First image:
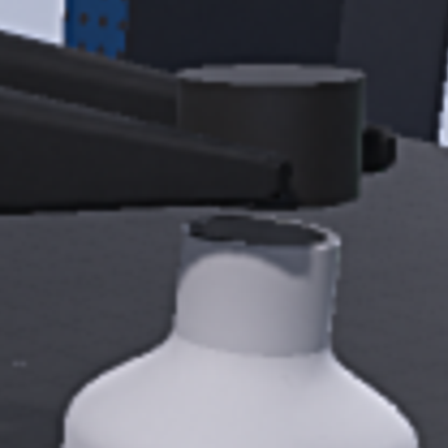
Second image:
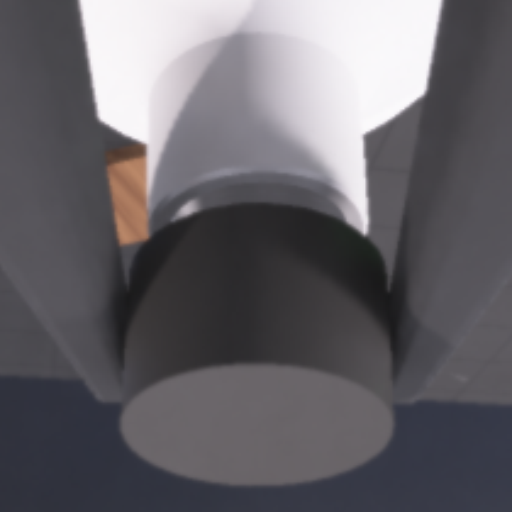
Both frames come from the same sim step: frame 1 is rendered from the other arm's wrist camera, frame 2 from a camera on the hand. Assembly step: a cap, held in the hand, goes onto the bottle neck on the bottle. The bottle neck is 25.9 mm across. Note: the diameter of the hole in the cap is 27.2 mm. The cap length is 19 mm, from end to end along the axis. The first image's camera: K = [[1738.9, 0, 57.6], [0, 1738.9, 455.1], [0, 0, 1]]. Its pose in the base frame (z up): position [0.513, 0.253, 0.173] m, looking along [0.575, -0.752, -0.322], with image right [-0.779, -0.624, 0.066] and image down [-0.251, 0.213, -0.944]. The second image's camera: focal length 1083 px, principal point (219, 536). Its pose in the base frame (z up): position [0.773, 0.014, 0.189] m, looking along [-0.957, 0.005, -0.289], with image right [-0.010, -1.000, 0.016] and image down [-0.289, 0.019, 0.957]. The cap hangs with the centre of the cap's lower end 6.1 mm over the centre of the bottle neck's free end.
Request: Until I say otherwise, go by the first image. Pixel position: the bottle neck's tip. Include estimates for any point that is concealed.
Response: (262, 231)

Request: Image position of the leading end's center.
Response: (266, 194)

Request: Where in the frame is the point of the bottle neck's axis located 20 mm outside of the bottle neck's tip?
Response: (275, 108)

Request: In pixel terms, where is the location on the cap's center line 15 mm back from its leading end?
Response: (269, 101)

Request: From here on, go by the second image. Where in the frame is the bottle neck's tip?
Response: (257, 236)

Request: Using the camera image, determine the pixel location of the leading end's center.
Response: (257, 282)

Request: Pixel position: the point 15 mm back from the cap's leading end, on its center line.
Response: (256, 397)

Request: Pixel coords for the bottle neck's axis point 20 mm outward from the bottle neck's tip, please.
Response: (262, 391)

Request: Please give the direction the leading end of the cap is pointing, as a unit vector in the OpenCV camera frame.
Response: [0.02, -0.94, 0.35]

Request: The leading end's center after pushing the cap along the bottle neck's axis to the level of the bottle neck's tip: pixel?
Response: (256, 237)

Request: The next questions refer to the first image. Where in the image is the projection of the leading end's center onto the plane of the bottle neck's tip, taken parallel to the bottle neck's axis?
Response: (262, 231)

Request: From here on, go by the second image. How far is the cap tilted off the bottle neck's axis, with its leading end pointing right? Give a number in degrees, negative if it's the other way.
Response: 1.8

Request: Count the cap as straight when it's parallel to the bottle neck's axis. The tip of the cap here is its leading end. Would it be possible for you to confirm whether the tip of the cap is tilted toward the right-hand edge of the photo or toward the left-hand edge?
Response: It is tilted toward the right-hand edge.

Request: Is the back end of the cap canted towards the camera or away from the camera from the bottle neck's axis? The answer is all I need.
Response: Towards
